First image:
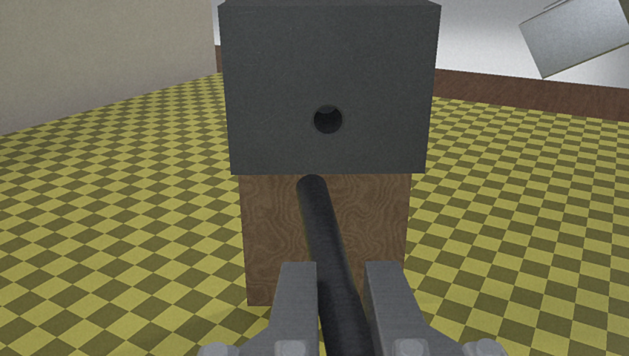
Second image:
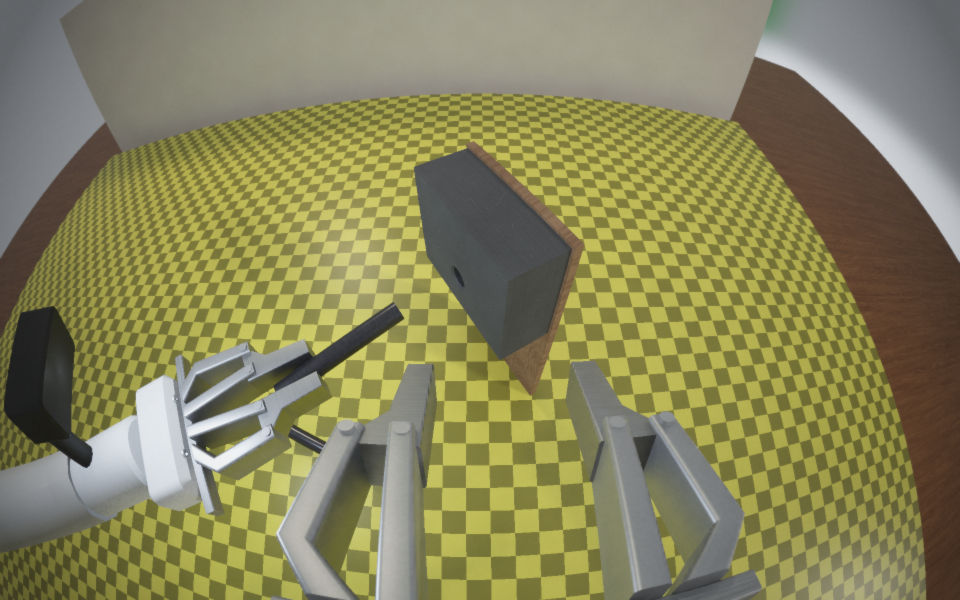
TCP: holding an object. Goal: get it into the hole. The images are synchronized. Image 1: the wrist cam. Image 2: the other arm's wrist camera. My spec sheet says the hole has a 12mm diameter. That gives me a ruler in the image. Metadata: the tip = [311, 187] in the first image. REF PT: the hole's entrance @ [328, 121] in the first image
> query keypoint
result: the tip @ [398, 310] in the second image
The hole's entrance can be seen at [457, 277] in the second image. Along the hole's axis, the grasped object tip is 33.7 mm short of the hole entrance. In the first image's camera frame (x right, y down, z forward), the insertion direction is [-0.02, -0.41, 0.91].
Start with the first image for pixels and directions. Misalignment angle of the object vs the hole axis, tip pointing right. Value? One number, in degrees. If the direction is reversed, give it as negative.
-6.0
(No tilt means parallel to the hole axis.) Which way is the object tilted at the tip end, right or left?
Left
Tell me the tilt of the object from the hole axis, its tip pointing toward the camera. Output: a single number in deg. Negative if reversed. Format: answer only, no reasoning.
5.5
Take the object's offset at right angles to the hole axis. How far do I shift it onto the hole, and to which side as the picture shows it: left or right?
8 mm to the right
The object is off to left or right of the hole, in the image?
Left
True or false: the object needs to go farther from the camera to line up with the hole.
False
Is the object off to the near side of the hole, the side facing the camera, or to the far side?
far
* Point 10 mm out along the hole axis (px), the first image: [329, 128]
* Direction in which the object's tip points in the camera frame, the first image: [-0.13, -0.49, 0.86]
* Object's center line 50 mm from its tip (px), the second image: [323, 362]
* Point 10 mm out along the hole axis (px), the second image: [440, 285]
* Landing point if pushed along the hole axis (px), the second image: [452, 284]
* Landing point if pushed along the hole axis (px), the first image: [310, 153]
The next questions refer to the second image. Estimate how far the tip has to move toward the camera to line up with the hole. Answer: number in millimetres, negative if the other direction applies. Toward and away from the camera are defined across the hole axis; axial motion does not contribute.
16
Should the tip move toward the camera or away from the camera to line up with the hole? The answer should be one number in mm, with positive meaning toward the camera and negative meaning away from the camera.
16
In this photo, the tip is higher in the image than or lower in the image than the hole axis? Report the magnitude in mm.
Lower, 2 mm
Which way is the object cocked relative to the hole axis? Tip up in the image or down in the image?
Up
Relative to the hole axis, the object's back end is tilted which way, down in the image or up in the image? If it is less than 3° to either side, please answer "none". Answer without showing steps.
Down
